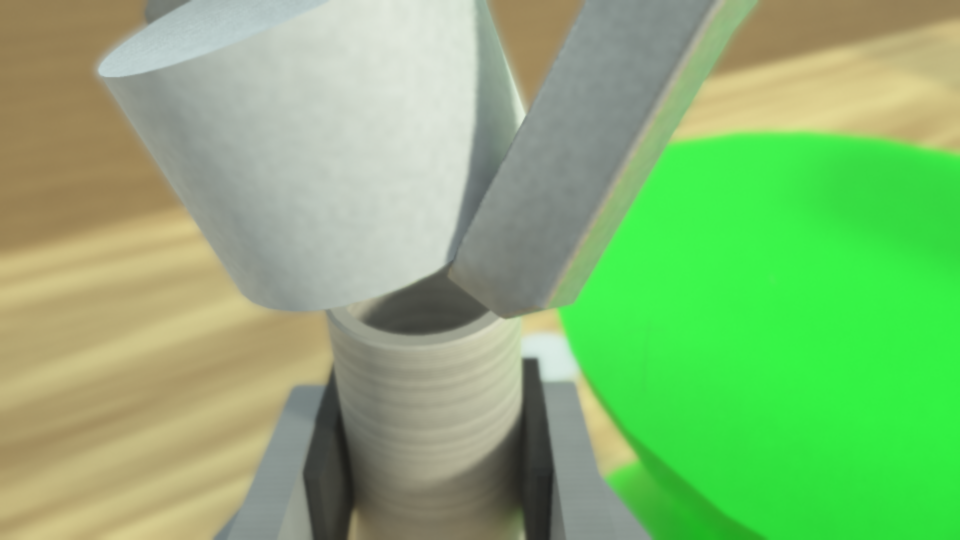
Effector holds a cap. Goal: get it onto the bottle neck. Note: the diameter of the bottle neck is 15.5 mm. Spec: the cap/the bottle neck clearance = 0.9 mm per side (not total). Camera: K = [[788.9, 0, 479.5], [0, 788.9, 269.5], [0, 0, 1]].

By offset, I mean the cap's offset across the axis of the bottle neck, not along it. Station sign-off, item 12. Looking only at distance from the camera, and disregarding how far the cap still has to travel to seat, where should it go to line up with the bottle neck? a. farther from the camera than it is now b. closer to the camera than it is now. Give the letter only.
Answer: a
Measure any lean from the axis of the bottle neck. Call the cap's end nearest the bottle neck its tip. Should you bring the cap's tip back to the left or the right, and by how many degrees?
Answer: The left, 18°
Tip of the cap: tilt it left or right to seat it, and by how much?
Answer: Left by 18°
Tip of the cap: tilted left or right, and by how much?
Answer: Right by 18°
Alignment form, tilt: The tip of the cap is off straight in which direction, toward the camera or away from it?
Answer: The tip is off straight by 4° toward the camera.
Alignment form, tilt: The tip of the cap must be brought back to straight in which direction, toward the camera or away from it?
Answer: The tip must be brought back 4° away from the camera.
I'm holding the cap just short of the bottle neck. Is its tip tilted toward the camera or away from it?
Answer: Toward the camera.
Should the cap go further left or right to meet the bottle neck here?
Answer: right
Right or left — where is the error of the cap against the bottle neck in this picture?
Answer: Left
